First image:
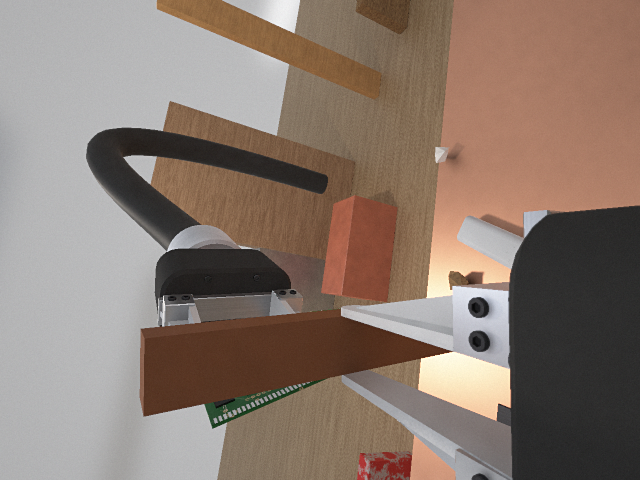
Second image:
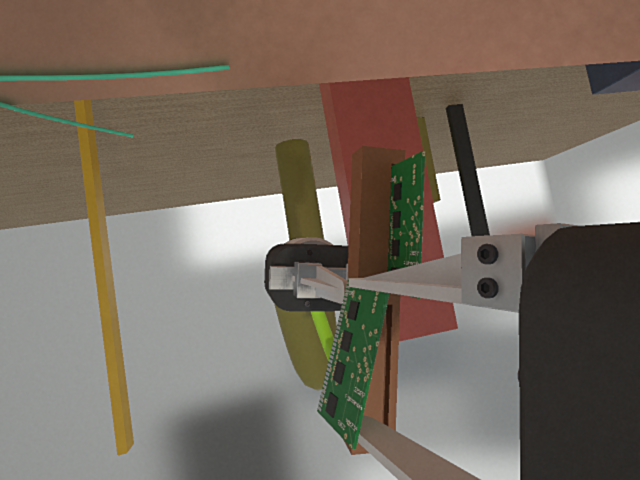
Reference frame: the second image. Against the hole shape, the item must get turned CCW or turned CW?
CCW

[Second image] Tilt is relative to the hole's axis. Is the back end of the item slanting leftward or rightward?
It slants rightward.

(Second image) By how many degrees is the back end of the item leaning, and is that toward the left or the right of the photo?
9°, toward the right.

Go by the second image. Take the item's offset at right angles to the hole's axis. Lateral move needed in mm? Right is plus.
29.9 mm

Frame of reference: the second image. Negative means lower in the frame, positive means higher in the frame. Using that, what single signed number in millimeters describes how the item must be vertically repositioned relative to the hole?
-17.0 mm

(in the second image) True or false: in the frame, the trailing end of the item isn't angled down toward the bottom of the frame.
True

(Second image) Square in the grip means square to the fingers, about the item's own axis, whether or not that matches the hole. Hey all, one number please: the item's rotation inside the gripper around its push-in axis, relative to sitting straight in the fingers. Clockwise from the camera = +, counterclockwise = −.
14°

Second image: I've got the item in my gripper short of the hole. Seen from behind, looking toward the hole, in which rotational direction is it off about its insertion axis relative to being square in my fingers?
Clockwise
